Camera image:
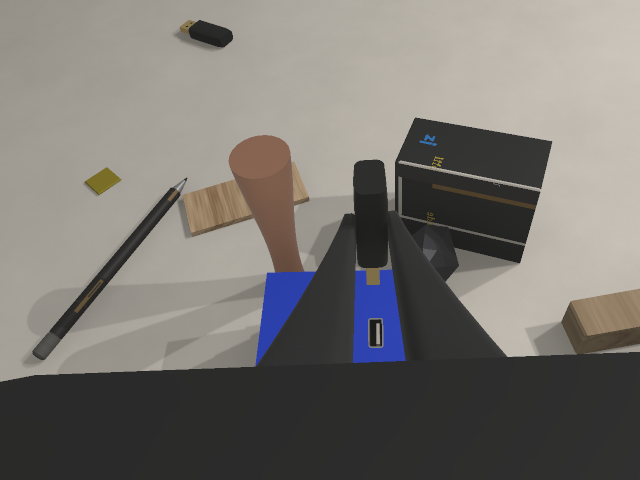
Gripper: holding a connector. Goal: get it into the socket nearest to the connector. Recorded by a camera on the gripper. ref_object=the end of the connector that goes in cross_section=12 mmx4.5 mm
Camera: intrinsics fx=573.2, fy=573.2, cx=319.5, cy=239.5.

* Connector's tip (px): (372, 271)
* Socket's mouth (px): (375, 332)
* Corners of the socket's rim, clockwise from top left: (369, 319), (381, 319), (382, 346), (369, 346)
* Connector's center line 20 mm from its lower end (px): (371, 234)
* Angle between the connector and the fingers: 59°
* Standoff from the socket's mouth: 42 mm
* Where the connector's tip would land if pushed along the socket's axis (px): (376, 330)
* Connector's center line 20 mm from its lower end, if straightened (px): (370, 236)
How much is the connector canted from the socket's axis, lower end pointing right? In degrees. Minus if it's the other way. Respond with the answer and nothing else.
-1
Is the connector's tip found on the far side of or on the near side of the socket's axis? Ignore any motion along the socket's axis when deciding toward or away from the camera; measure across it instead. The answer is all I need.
Far side
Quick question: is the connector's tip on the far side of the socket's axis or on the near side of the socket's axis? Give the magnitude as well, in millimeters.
1 mm to the far side
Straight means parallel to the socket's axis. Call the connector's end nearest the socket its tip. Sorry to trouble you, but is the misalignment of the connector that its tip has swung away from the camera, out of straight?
No
